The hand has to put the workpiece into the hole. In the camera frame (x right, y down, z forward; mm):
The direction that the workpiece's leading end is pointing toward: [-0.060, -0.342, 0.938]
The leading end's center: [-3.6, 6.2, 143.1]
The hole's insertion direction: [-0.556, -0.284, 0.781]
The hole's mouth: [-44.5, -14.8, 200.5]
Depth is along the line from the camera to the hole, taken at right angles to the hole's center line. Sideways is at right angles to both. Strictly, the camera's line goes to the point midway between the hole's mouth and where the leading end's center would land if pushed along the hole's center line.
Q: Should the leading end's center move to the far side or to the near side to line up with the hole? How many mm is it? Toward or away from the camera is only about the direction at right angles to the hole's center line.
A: 0.0 mm
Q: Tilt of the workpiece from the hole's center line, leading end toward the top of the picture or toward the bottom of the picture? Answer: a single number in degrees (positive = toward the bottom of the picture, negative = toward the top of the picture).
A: -18
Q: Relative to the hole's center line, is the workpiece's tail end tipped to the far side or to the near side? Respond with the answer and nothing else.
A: Near side
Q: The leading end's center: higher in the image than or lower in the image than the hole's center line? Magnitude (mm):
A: 0.0 mm
